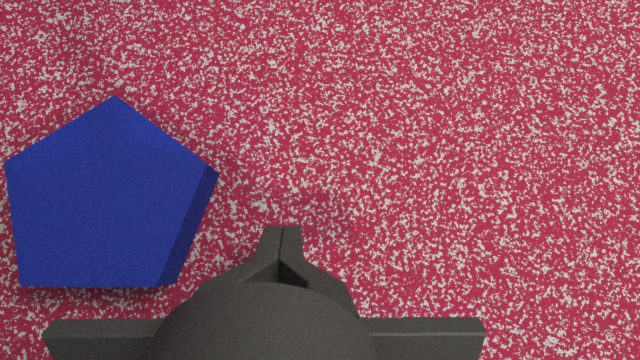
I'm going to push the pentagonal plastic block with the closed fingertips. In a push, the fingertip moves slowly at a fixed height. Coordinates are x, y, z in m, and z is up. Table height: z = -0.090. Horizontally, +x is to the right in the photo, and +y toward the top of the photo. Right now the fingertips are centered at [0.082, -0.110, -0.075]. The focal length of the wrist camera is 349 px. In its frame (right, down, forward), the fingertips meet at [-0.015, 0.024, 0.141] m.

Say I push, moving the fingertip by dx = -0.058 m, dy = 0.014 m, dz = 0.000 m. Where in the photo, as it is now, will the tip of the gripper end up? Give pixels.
[142, 205]

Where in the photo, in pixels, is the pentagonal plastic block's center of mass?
[114, 199]

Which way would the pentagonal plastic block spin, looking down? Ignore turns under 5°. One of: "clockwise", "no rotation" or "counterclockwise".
no rotation
